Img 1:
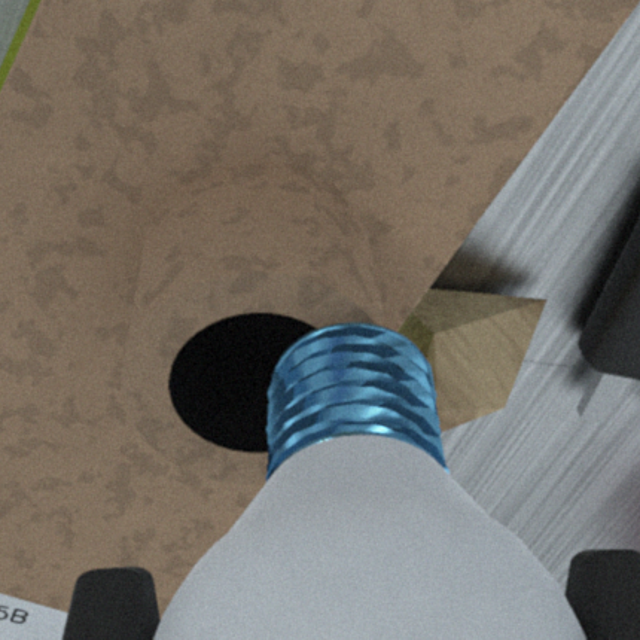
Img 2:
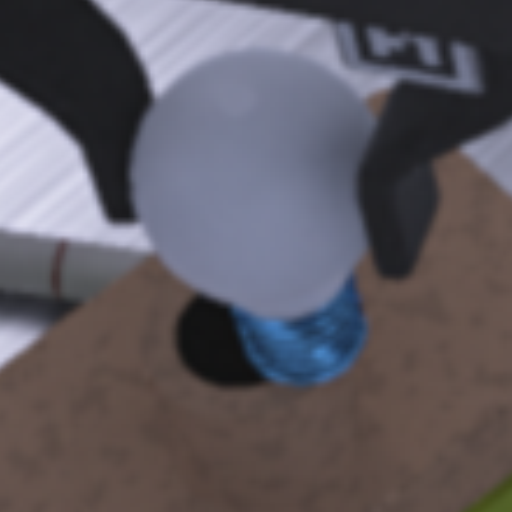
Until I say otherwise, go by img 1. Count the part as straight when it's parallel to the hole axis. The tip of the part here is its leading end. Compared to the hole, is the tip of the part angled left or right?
Right.
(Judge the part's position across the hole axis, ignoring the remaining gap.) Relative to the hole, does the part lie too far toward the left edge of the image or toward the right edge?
It lies too far toward the right edge.
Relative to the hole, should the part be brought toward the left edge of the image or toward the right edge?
It should be brought toward the left edge.
